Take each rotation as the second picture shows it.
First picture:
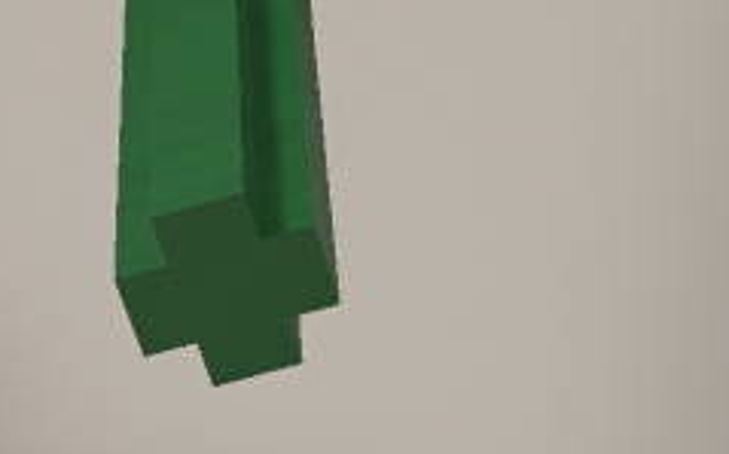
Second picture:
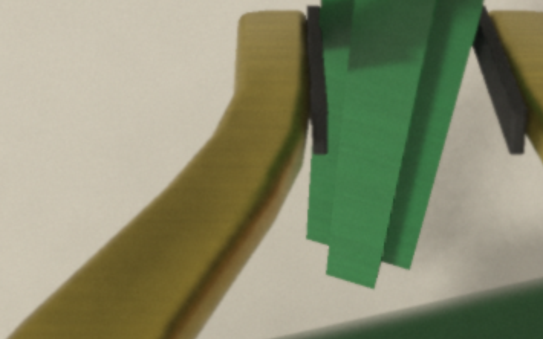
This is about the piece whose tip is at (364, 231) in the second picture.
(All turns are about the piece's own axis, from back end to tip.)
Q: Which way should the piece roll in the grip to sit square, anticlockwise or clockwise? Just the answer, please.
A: Anticlockwise

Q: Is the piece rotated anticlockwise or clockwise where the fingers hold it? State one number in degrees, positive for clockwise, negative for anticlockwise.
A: 17.2
